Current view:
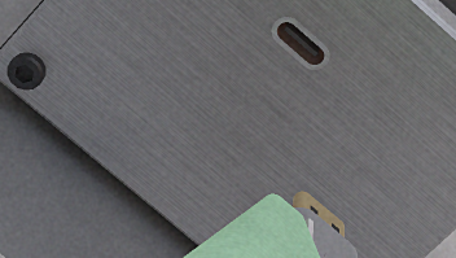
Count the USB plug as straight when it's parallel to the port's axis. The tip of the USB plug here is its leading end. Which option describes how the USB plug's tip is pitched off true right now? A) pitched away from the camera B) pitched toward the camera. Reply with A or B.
A
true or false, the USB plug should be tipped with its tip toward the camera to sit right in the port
true
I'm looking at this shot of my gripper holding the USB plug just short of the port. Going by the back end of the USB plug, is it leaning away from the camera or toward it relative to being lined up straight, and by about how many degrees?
Toward the camera, 3°
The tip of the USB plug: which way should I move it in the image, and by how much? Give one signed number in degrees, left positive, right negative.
-3°
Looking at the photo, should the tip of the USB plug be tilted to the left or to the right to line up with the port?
To the right.
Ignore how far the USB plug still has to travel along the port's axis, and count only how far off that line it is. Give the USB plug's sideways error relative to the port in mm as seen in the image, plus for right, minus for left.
+7.7 mm
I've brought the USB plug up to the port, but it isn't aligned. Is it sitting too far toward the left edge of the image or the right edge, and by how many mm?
The right edge, 7.7 mm
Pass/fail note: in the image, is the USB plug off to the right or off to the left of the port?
Off to the right
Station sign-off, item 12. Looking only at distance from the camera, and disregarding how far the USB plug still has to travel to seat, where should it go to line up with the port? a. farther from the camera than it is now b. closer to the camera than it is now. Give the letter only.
b
